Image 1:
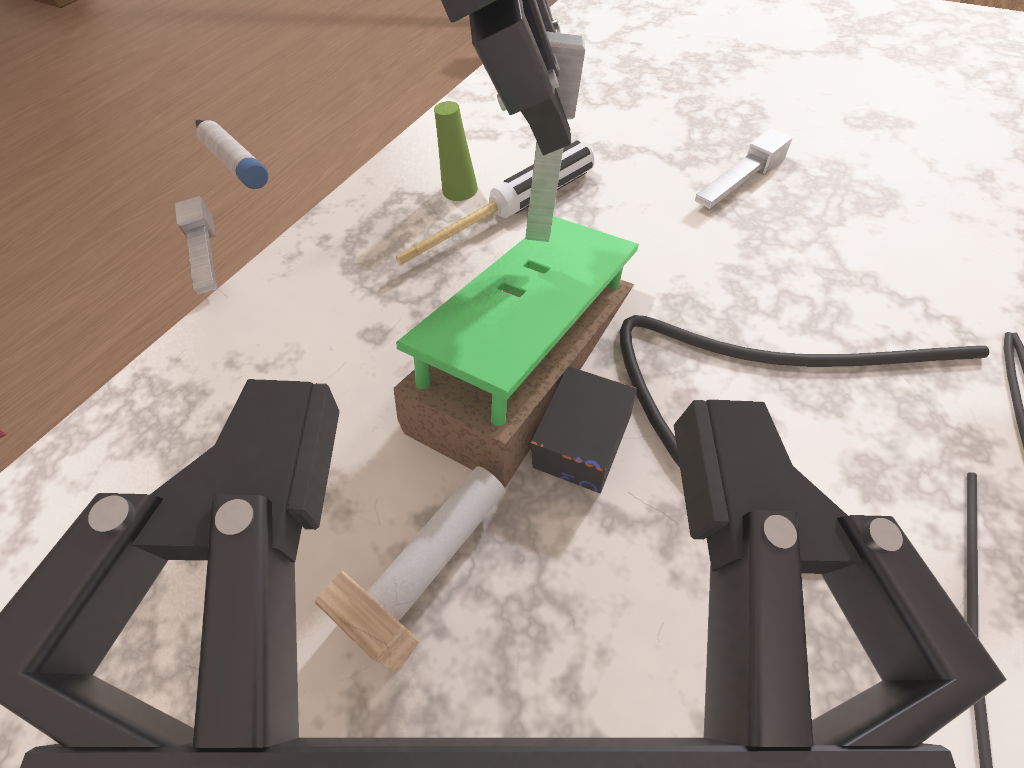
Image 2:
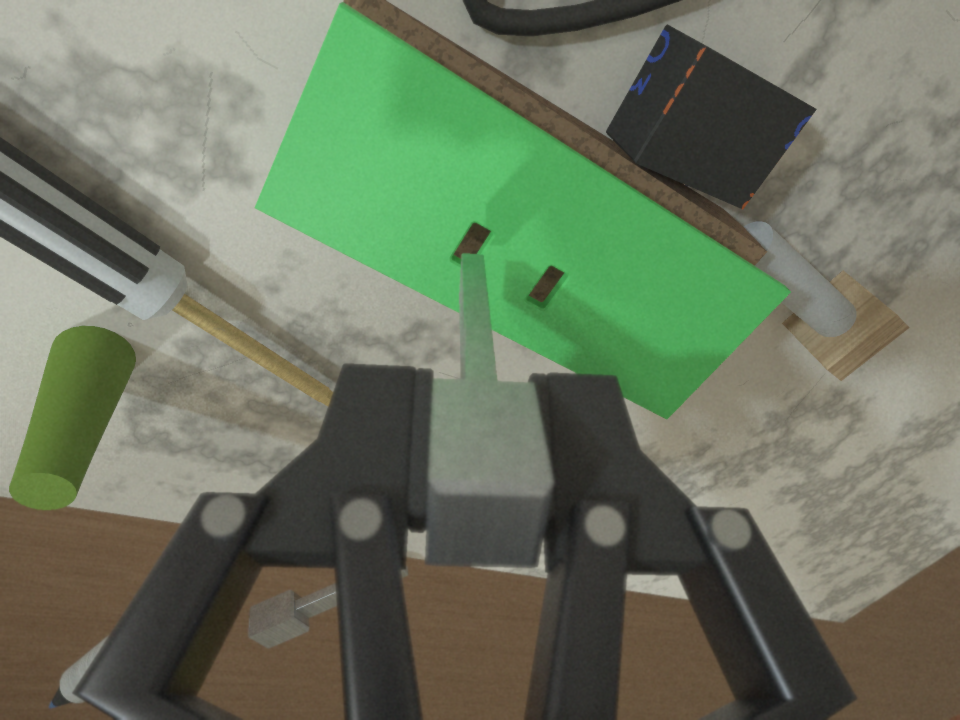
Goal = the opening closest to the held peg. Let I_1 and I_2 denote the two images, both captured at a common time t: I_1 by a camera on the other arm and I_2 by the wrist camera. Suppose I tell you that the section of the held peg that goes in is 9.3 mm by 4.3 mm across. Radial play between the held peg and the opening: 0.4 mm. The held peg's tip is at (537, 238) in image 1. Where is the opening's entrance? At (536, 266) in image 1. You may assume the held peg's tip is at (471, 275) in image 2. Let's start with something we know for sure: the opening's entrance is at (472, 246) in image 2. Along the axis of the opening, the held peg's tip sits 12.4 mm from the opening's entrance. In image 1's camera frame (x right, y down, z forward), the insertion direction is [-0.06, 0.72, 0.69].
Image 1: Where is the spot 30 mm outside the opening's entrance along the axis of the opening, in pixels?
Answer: (543, 194)
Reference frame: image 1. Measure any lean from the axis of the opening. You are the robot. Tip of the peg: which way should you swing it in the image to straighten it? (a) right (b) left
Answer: a
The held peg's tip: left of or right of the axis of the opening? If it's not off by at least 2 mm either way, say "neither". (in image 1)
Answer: neither
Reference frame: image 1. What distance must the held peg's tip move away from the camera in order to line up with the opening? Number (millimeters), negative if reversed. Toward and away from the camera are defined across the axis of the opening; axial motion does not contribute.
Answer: -0.2
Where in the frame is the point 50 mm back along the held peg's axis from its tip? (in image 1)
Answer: (555, 99)
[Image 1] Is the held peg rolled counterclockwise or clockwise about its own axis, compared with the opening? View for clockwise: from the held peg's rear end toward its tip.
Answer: counterclockwise
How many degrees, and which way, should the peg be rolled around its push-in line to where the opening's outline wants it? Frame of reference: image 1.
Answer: 27° clockwise.
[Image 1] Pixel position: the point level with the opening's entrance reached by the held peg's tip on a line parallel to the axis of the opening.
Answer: (534, 266)
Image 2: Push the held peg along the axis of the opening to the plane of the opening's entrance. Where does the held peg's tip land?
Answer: (471, 250)
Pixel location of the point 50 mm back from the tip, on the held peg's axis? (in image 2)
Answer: (480, 433)
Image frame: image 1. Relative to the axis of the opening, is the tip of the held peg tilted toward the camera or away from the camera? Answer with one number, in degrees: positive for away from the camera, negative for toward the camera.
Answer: 1
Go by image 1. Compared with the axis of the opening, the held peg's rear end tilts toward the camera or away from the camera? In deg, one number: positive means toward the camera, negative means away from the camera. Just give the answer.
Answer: 1
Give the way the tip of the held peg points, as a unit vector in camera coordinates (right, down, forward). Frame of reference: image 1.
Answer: [-0.09, 0.70, 0.71]
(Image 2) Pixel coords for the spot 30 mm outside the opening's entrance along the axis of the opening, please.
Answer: (472, 315)
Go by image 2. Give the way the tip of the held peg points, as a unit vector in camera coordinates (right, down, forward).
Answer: [-0.04, -0.53, 0.85]
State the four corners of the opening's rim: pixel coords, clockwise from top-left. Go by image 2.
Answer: (473, 221), (494, 233), (470, 270), (450, 259)
